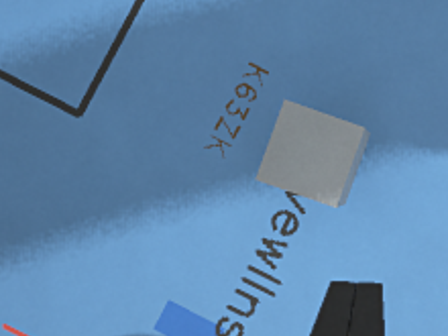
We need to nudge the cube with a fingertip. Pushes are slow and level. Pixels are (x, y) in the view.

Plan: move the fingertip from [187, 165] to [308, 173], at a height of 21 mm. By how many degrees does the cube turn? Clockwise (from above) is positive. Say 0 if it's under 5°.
-31
